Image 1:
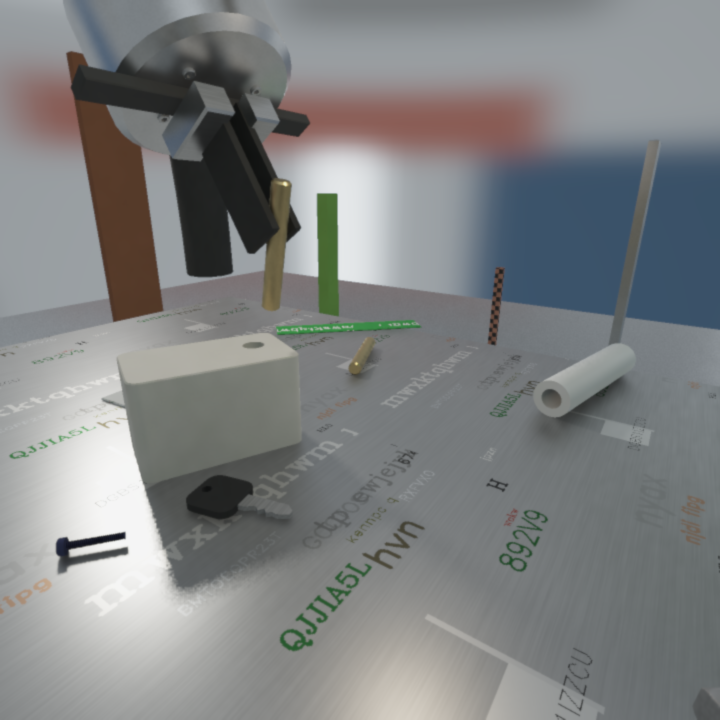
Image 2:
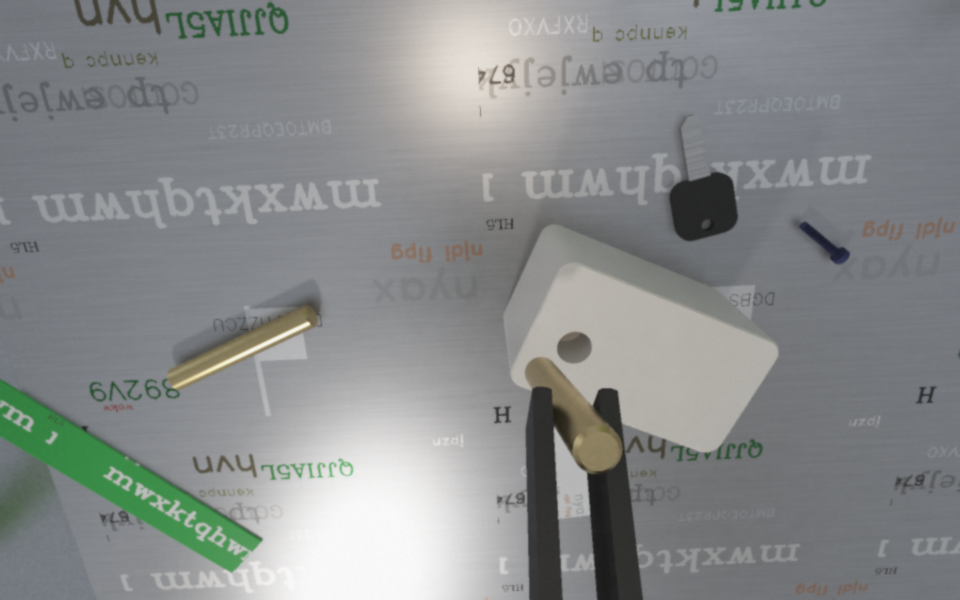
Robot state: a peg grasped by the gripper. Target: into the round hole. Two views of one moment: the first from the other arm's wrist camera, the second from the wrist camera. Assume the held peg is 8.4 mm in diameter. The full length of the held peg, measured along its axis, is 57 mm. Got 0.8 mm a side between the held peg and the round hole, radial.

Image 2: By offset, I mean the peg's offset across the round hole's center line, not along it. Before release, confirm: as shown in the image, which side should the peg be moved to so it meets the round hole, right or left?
Right
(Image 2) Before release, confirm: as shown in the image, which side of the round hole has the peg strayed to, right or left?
Left
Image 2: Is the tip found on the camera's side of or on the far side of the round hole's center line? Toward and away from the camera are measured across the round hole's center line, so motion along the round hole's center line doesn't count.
Camera's side
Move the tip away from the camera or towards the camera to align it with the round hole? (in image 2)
Away
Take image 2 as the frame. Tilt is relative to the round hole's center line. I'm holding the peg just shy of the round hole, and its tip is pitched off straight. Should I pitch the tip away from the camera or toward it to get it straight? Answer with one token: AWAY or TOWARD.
TOWARD
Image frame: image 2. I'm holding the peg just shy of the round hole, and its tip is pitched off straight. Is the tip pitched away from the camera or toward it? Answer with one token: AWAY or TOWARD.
AWAY
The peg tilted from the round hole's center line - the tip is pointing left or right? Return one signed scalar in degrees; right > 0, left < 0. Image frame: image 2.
-7
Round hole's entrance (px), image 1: (253, 345)
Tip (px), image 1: (270, 307)
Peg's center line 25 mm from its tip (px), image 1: (275, 256)
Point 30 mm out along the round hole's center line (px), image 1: (248, 279)
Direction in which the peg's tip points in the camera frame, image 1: [-0.18, 0.84, 0.51]
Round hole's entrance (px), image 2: (574, 347)
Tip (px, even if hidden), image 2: (540, 372)
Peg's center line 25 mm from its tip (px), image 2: (559, 398)
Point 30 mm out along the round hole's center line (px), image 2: (594, 402)
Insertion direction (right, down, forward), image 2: [-0.01, -0.36, 0.93]
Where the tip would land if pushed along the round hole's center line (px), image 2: (534, 346)
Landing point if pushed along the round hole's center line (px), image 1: (272, 339)
